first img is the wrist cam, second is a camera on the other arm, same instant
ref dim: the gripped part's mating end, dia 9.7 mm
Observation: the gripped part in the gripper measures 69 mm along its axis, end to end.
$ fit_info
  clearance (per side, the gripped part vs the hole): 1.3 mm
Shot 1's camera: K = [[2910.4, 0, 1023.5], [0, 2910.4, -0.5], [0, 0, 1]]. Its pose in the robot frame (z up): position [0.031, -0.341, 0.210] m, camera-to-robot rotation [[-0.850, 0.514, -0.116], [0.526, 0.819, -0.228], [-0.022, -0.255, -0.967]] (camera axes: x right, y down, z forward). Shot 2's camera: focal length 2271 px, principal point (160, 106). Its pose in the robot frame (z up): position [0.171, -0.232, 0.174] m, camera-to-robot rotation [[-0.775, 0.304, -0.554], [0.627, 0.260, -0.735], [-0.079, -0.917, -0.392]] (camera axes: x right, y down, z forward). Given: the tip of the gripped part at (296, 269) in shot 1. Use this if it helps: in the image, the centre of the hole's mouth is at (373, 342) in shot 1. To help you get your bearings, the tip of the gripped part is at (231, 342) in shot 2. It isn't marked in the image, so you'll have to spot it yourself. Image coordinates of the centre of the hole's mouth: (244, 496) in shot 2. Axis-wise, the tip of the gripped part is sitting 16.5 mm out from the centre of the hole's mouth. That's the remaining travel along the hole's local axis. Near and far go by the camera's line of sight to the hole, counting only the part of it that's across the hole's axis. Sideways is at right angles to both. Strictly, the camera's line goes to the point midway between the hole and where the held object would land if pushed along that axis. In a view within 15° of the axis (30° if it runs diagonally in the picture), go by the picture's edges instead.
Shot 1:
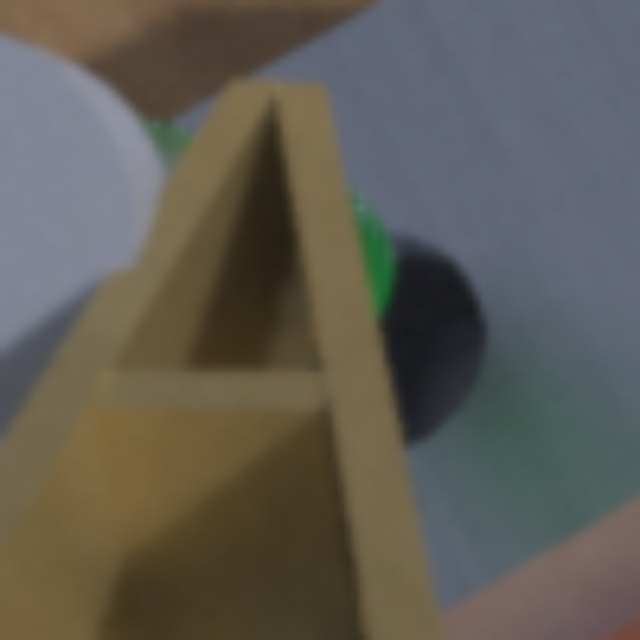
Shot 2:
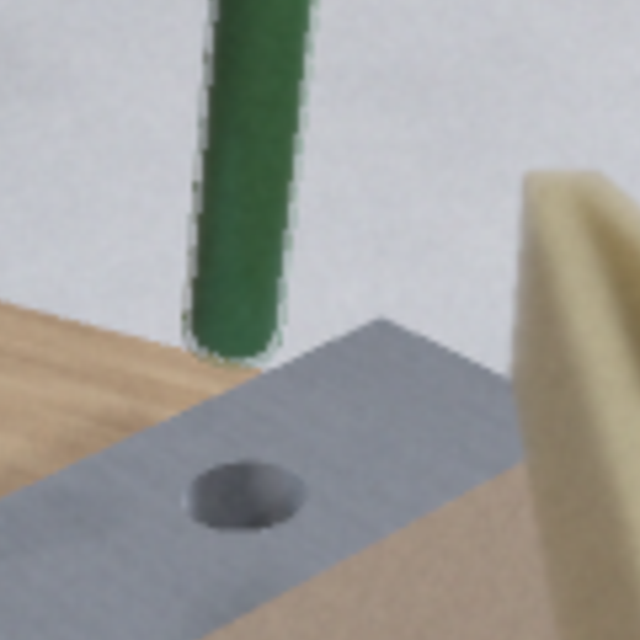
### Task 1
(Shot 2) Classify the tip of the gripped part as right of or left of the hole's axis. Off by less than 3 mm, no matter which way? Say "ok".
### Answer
ok
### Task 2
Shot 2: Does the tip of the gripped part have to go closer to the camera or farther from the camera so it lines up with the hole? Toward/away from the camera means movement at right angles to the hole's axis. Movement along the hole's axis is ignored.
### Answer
closer
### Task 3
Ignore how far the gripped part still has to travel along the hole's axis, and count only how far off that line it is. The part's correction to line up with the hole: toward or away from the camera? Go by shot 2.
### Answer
Toward
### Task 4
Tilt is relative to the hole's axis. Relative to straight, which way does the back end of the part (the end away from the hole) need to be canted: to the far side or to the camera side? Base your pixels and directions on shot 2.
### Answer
Far side
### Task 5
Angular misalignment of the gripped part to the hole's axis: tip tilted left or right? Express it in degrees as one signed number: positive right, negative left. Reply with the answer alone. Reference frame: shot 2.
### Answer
-8
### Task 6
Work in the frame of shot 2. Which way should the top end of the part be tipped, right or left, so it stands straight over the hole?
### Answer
It should be tipped left.
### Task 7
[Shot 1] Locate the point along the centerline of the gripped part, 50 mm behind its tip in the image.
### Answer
(67, 251)
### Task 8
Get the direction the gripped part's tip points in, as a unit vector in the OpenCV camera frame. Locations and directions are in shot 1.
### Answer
[-0.10, 0.10, 0.99]
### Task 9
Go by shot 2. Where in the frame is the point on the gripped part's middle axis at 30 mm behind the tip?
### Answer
(257, 71)
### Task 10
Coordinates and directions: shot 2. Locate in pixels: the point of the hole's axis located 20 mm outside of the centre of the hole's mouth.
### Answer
(230, 316)
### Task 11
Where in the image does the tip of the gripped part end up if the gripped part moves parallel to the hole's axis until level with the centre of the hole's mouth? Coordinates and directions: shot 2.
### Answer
(242, 489)
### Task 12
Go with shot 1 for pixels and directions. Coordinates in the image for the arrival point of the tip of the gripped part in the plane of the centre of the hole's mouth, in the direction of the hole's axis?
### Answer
(375, 318)
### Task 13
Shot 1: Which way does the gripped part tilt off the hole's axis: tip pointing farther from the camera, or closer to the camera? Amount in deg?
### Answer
farther, 10 degrees
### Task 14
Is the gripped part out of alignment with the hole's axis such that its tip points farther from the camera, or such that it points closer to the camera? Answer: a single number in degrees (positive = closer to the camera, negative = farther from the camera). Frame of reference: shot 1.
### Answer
-10
